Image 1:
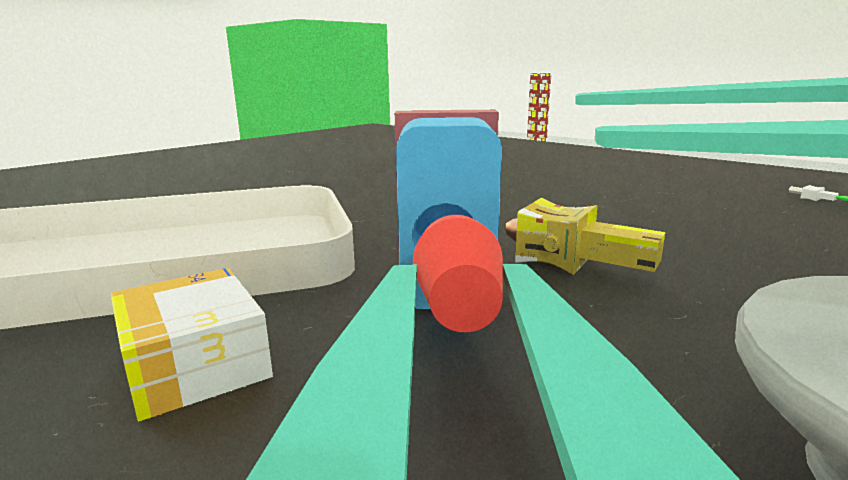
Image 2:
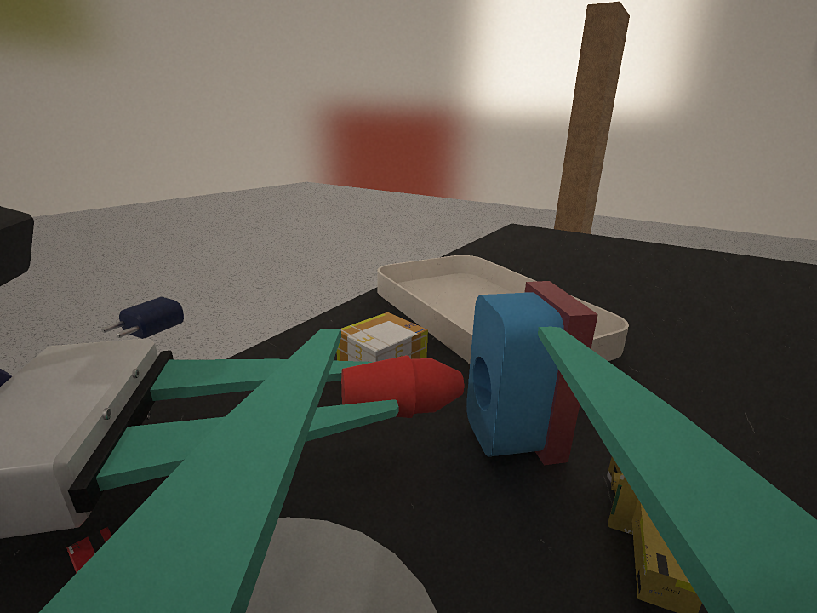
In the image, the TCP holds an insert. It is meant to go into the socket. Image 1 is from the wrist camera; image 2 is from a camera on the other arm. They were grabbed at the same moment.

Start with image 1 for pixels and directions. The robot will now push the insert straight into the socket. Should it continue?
No. Swing the insert's back end 2° away from the camera, pivoting on its leading end. Move the insert 3.1 mm left and 2.8 mm away from the camera. Then push it straight in.
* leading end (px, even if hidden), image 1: (452, 238)
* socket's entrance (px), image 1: (445, 235)
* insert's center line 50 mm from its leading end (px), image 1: (462, 282)
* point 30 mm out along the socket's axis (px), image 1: (447, 260)
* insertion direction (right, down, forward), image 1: [0.01, -0.33, 0.94]
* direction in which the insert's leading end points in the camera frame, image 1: [-0.01, -0.29, 0.96]
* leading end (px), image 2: (460, 383)
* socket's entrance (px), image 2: (481, 383)
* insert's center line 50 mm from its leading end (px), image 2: (368, 388)
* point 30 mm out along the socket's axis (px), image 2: (429, 388)
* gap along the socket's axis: 13.4 mm
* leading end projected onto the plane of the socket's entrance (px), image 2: (483, 381)
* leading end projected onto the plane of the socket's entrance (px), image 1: (451, 228)
